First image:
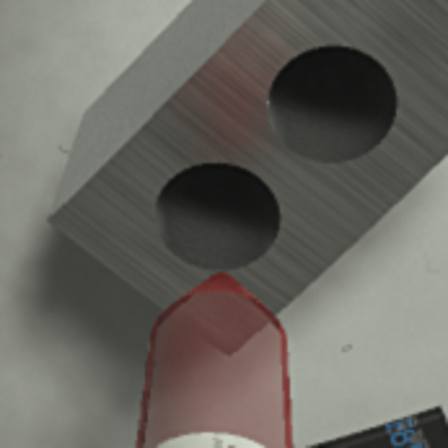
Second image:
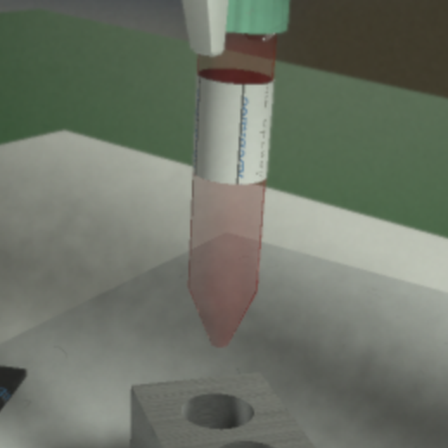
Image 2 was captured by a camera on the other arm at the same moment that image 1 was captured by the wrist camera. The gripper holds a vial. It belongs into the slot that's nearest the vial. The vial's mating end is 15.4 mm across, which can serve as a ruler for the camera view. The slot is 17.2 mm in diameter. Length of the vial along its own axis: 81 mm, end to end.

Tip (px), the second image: [219, 343]
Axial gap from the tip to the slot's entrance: 1.80 cm
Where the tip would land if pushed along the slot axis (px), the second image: [215, 412]
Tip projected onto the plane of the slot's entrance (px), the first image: [224, 218]
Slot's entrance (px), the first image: [217, 217]
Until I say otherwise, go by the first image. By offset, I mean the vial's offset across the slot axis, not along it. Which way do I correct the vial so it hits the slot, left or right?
left
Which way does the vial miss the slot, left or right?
right
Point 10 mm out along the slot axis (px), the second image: [220, 373]
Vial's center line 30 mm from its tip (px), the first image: [215, 431]
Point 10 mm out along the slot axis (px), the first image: [215, 253]
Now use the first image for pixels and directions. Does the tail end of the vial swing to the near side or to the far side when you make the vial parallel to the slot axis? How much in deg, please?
0°
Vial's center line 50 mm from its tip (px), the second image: [232, 126]
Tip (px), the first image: [221, 285]
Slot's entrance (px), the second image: [217, 410]
